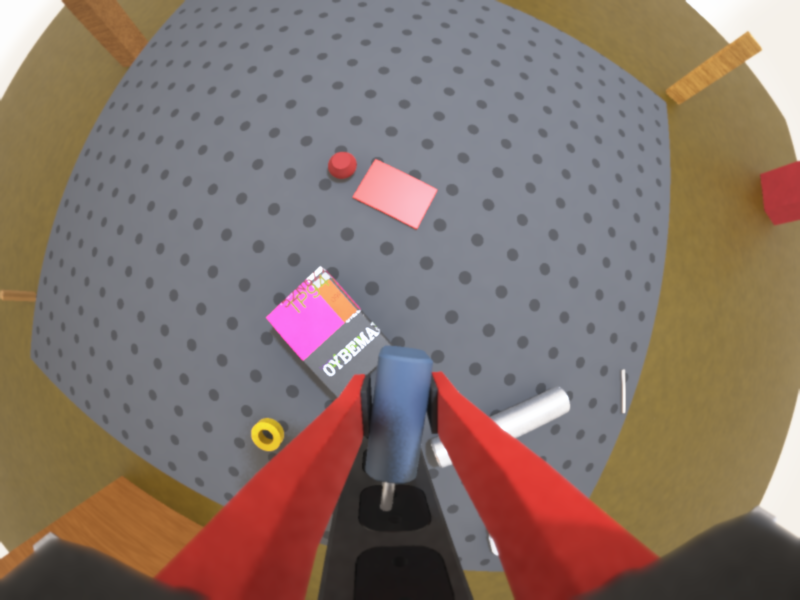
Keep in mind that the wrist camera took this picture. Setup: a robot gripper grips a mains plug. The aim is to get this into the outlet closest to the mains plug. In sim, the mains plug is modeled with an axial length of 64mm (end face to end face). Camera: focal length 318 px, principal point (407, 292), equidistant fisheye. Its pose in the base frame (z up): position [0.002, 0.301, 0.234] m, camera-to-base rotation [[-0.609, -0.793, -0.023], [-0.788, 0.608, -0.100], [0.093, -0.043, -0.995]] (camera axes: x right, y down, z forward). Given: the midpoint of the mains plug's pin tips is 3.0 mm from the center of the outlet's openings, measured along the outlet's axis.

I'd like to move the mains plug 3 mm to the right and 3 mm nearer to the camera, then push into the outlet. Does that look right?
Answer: No. Swing the mains plug's rear end 5.8° to the left, pivoting on its tip. Turn it 3.0° anticlockwise, as seen from its rear end. Then make that move, and guide it straight in.
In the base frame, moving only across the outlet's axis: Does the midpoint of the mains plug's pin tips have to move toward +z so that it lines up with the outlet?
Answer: yes
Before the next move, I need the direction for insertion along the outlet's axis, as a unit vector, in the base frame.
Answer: [-0.77, 0.63, 0.00]
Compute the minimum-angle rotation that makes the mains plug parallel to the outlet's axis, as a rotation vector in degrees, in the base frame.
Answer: [-1, -1, 6]
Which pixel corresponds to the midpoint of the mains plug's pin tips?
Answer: (386, 496)
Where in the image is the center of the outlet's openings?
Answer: (393, 506)
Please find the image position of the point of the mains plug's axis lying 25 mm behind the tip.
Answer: (392, 445)
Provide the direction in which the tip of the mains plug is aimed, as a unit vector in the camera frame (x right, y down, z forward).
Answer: [-0.13, 0.99, -0.08]
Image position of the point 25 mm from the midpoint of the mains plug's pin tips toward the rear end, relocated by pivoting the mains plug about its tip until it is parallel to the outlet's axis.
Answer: (386, 446)
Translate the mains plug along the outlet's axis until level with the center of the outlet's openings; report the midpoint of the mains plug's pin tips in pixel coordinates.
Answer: (386, 502)
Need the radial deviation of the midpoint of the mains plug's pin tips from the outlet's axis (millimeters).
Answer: 4
